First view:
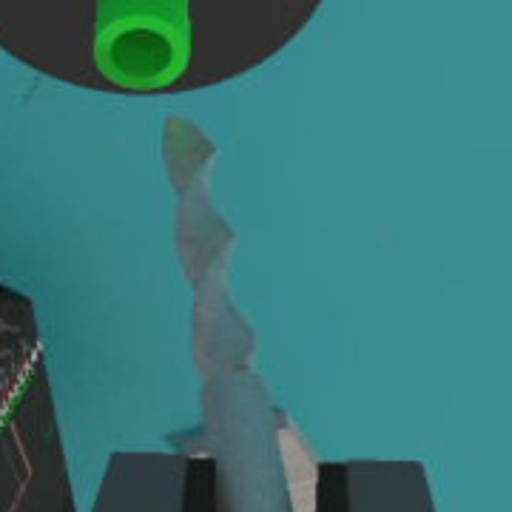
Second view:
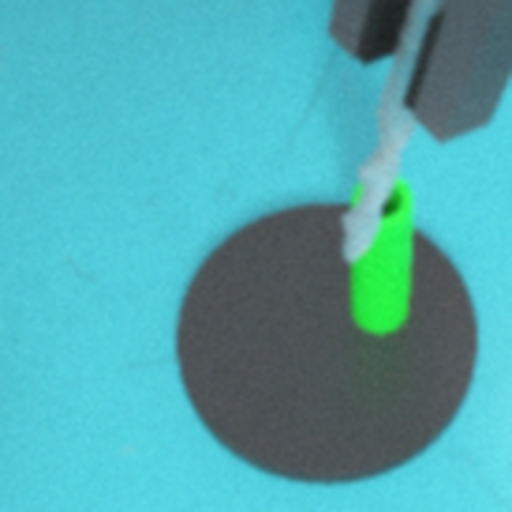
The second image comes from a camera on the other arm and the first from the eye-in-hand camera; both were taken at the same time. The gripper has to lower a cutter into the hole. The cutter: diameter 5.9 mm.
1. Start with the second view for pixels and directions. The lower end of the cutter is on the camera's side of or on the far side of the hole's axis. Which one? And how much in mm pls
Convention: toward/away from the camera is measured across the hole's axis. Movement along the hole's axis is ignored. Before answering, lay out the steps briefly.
The second view: leading end at (352, 246), hole at (382, 199)
The first view: leading end at (186, 132), hole at (141, 53)
Let g be the gap along the axis, d the offset away from the second view's camera, and s the offset to the right in the second view
s ≈ -4.8 mm
In the second view it looks -7.5 mm out along the axis: 0.51 g + 0.86 d + 0.01 s = -7.5
In the first view it looks 8.5 mm out along the axis: 0.62 g - 0.44 d - 0.65 s = 8.5
Solving: g = 1.8 mm, d = -9.7 mm
Final answer: 9.7 mm to the camera's side
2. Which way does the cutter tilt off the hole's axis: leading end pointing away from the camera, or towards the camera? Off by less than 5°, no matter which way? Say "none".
none
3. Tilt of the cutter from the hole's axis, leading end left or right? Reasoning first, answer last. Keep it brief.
Leading end at (352, 246)
50 mm back along its center line: (415, 63)
If it were straight, that would be at (352, 62)
The difference has a component of 62.9 px right
At about 7.44 px/mm, that's 62.9 / 7.44 = 8.5 mm
Its rear end leans asin(8.5 / 50) = 10° that way, so its leading end points left
Final answer: Left
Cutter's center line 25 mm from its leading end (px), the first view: (212, 278)
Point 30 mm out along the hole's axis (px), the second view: (385, 94)
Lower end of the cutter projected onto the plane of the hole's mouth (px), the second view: (352, 251)
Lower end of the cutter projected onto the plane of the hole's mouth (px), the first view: (186, 121)
